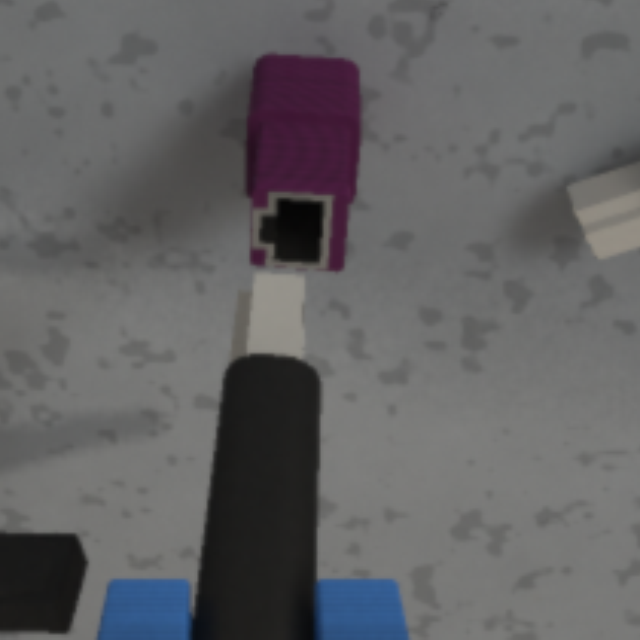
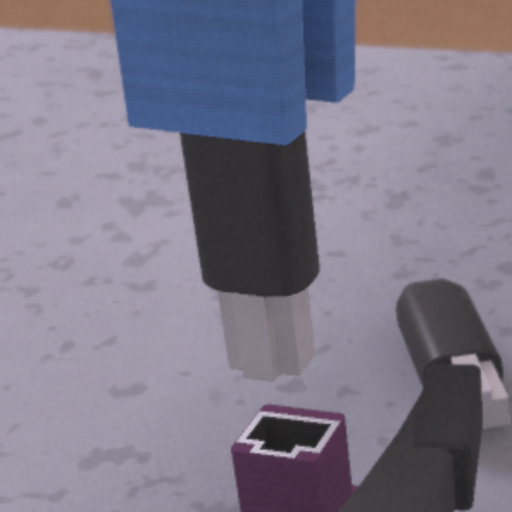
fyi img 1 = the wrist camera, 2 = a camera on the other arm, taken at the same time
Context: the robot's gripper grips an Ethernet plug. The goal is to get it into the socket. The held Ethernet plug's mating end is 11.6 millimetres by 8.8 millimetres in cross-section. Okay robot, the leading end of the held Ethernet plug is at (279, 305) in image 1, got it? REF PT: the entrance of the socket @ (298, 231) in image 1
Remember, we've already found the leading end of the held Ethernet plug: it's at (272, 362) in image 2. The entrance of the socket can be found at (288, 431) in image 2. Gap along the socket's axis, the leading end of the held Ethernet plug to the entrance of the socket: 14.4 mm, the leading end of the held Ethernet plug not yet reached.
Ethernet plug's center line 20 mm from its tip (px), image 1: (269, 437)
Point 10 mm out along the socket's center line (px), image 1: (296, 282)
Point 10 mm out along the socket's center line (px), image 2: (282, 379)
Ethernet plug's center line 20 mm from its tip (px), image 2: (257, 247)
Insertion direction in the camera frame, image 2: [0.00, 0.86, 0.51]
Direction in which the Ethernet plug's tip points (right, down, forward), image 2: [0.00, 0.86, 0.51]
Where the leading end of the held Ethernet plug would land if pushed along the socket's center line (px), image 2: (282, 438)
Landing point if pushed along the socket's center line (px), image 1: (284, 229)
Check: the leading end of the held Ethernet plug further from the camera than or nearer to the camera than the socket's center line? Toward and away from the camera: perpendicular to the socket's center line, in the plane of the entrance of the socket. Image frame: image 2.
Nearer
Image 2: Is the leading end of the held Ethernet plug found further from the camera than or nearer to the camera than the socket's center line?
Nearer
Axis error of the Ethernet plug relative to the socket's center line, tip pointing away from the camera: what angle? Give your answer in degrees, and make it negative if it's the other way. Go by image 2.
1
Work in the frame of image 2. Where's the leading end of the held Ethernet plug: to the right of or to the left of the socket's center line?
Left
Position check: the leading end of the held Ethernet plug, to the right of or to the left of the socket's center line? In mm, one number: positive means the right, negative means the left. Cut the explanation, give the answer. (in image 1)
-2.1
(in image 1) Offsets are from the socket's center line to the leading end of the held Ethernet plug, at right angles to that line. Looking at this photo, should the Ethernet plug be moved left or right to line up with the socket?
It should be moved right.
